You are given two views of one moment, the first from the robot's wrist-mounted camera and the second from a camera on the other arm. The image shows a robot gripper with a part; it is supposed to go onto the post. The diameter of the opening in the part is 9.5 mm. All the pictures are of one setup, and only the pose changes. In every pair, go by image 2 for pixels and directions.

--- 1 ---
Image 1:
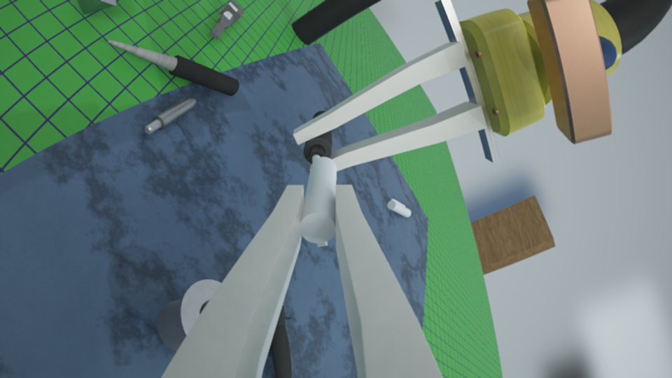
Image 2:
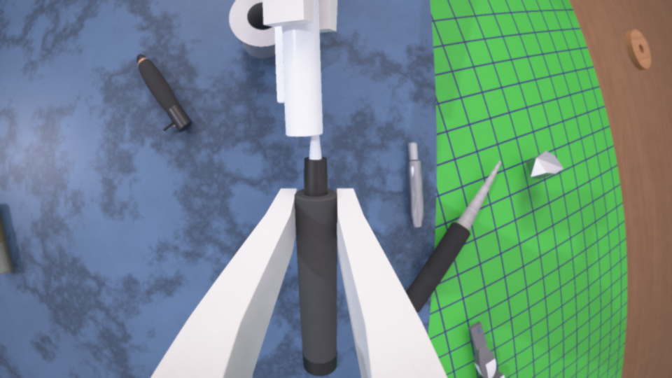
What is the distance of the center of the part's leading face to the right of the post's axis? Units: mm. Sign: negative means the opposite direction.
-4
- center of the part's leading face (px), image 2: [304, 134]
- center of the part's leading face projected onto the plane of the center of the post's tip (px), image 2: [304, 135]
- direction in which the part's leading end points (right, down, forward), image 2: [0.03, 0.96, 0.26]
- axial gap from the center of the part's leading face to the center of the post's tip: 0 mm

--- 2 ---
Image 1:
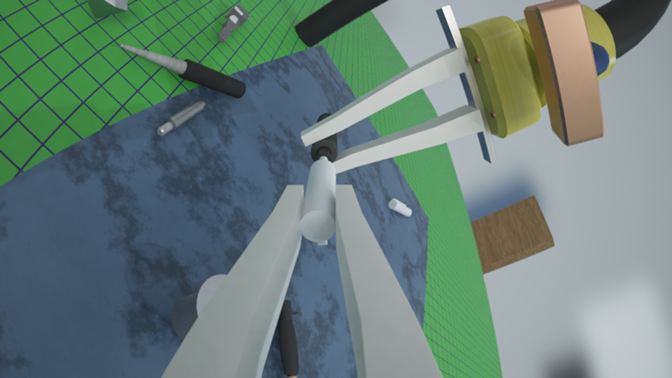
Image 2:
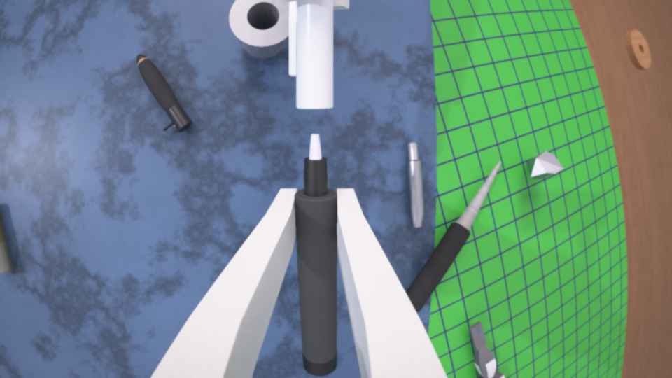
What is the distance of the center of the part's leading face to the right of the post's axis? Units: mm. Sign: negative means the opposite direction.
0
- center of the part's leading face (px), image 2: [314, 107]
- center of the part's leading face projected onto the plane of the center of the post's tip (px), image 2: [315, 134]
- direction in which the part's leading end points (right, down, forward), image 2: [0.00, 0.96, 0.29]
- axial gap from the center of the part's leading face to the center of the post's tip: 9 mm
